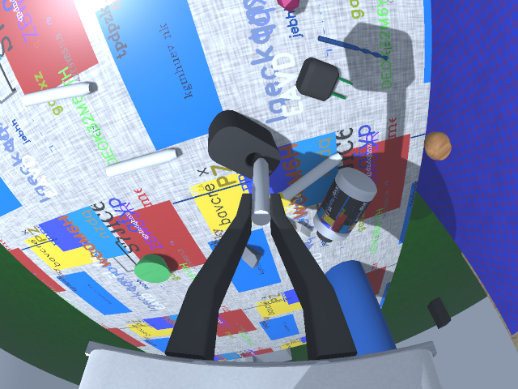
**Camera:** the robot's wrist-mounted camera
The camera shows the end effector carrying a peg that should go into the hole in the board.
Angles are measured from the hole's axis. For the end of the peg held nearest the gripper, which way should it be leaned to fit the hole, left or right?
right

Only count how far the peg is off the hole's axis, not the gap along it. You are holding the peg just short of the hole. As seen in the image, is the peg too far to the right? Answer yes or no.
Yes

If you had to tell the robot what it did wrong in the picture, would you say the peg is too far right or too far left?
I'd say it's too far right.

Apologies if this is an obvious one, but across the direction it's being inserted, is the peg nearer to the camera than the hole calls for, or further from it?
further

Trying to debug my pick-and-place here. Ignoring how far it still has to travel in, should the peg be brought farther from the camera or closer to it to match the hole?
Closer

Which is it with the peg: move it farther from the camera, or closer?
Move it closer to the camera, 1.4 mm.

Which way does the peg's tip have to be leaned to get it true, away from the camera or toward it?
Toward

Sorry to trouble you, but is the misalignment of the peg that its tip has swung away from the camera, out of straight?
Yes
